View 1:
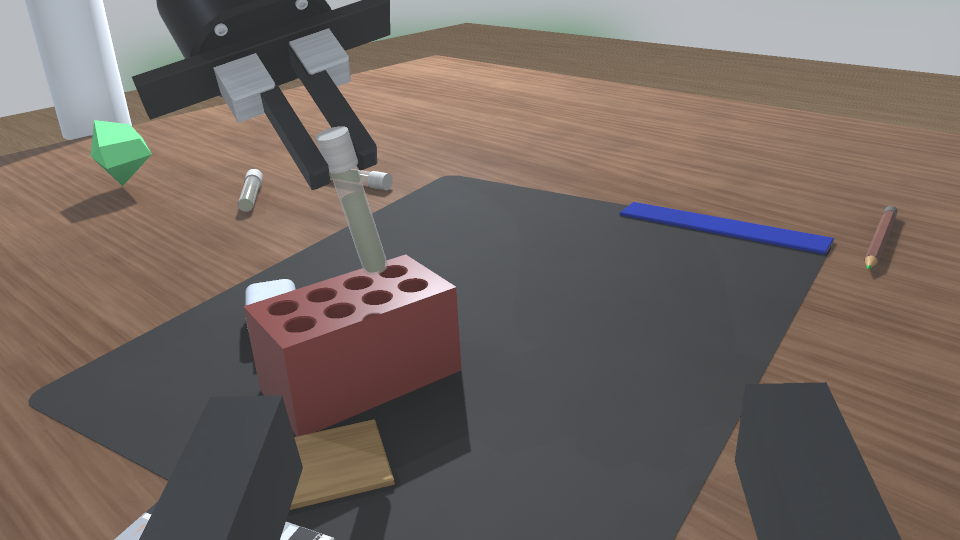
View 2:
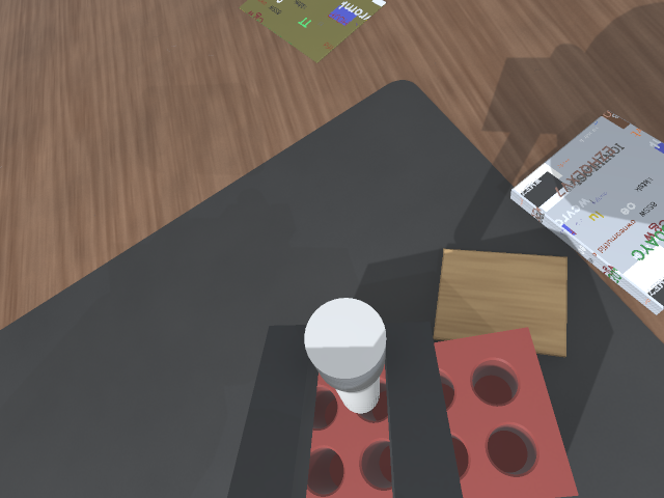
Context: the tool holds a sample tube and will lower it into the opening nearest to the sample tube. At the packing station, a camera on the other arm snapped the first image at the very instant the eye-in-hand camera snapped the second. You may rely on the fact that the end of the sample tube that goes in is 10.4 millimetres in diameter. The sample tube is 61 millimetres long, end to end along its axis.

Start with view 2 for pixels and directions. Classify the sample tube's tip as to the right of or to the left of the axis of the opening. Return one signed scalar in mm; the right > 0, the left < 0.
-1.0

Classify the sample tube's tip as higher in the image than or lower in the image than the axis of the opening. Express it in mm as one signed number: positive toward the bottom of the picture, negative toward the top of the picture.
0.1

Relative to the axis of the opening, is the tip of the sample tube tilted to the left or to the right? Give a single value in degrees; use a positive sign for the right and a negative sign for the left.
-10.9

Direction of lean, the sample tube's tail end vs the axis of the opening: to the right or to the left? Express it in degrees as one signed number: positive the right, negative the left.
10.9
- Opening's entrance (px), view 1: [377, 297]
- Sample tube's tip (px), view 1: [376, 268]
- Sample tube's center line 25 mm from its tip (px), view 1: [359, 216]
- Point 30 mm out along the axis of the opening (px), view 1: [369, 232]
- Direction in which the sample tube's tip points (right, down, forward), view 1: [0.20, 0.84, 0.51]
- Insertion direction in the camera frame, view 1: [0.04, 0.90, 0.43]
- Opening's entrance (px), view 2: [373, 399]
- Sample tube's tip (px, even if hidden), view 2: [360, 393]
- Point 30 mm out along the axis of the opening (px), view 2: [348, 383]
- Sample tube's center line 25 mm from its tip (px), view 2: [356, 377]
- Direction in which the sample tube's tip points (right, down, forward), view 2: [0.09, 0.43, 0.90]
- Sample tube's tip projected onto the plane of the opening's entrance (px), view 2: [370, 399]
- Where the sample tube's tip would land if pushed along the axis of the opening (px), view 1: [379, 296]
